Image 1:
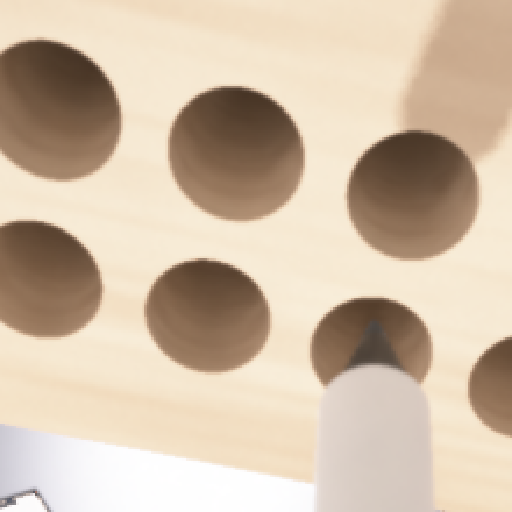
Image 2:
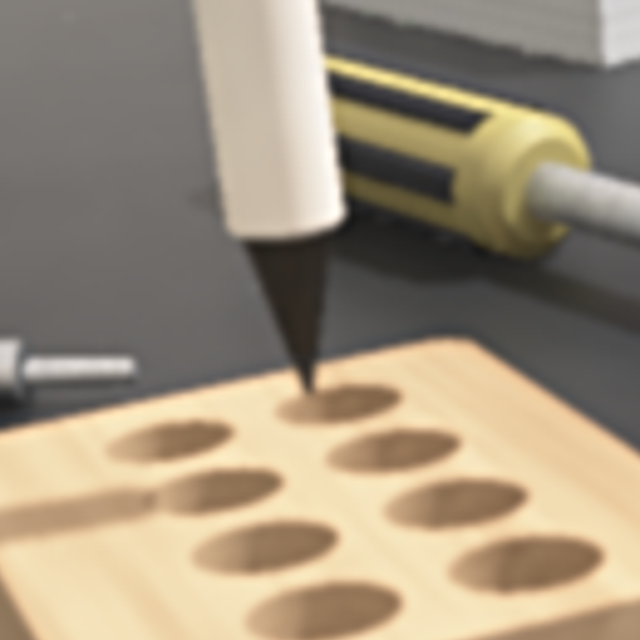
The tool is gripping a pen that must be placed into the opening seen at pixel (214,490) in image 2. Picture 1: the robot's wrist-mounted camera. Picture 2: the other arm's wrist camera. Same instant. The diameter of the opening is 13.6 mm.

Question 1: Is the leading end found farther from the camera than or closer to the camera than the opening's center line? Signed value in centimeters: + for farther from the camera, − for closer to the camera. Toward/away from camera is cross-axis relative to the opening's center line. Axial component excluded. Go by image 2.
0.08
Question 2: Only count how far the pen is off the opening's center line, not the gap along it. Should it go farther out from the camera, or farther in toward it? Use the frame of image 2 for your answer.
Farther in toward the camera, 0.8 mm.
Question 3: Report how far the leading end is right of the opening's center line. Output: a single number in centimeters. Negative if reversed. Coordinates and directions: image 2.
1.03
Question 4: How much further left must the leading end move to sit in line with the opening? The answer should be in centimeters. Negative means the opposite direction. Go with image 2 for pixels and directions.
1.03
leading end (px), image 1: (374, 325)
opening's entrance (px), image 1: (413, 197)
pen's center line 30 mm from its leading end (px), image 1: (373, 503)
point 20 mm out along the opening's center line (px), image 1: (417, 298)
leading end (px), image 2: (309, 392)
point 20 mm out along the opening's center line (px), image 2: (181, 286)
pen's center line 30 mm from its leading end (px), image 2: (264, 71)
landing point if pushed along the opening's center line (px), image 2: (320, 472)
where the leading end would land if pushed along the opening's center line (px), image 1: (374, 285)
